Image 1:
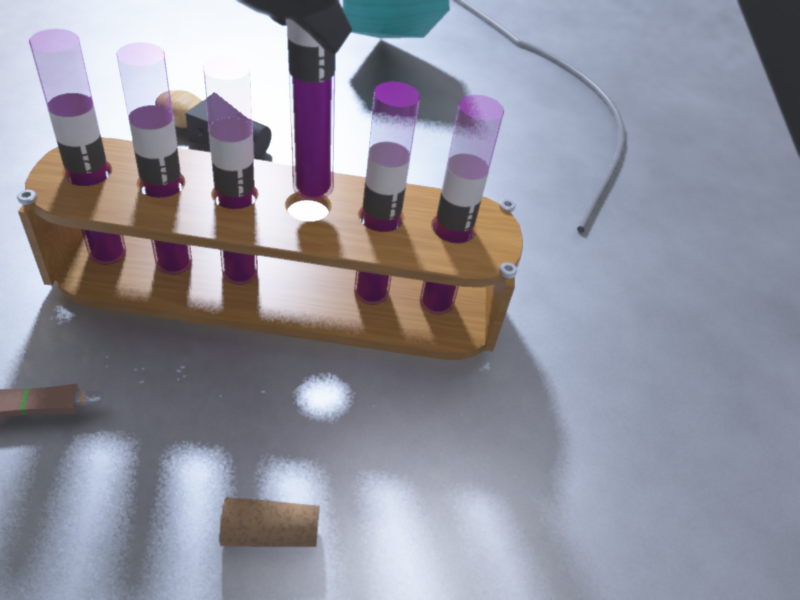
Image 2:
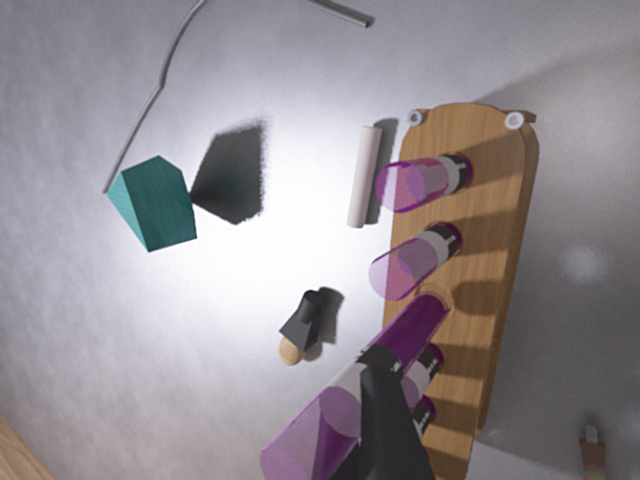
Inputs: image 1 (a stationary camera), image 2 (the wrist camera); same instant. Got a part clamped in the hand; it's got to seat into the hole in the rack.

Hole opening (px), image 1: (308, 205)
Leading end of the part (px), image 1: (313, 188)
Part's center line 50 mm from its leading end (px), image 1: (311, 46)
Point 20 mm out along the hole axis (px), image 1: (309, 157)
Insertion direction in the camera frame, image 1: [-0.12, 0.67, 0.73]
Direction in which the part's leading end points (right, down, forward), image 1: [-0.08, 0.68, 0.73]
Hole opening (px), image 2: (433, 301)
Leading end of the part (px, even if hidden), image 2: (430, 306)
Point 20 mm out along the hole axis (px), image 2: (414, 321)
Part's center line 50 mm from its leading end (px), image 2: (369, 379)
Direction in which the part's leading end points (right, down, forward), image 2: [0.56, -0.25, 0.79]
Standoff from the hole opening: 0.009 m
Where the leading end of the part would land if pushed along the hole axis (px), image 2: (438, 298)
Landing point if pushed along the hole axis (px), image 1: (312, 209)
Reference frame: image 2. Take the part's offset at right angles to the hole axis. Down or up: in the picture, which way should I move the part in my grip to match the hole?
down
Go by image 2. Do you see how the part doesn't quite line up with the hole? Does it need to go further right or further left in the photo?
It needs to go further left.
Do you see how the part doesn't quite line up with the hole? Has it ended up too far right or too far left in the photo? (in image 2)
It's ended up too far right.
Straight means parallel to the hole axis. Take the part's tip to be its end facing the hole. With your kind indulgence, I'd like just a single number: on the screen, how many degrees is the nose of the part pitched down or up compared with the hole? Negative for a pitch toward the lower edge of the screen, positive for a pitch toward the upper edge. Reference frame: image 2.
+2°
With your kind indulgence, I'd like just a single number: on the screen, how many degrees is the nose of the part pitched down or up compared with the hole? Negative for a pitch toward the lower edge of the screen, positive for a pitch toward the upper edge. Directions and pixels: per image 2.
+2°
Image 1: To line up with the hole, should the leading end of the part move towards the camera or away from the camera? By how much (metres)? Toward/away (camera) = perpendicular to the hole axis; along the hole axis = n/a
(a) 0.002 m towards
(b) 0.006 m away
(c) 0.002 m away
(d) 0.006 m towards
c
